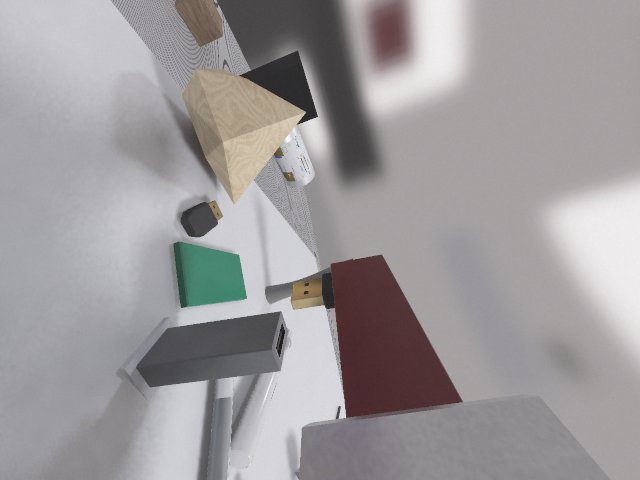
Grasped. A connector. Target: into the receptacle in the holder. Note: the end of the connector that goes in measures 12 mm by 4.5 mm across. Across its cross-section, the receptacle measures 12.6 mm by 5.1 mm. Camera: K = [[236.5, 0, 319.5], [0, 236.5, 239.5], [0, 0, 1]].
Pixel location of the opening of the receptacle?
[280, 339]
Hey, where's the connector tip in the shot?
[293, 295]
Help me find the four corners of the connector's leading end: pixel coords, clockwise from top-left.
[293, 281], [296, 290], [293, 310], [290, 300]
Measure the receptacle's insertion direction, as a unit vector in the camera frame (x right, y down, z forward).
[-0.98, 0.17, 0.09]
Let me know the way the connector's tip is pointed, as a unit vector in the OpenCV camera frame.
[-0.98, 0.17, 0.07]
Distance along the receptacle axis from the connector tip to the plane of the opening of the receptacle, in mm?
6 mm
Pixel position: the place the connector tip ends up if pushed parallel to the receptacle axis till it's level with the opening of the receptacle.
[277, 297]
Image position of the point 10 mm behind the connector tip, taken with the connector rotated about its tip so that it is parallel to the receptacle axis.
[318, 291]
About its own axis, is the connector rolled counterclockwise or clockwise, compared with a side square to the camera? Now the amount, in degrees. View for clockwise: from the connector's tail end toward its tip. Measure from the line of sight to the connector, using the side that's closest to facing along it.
36° counterclockwise
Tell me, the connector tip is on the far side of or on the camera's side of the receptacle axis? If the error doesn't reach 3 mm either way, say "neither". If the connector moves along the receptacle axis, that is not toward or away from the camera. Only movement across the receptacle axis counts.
neither
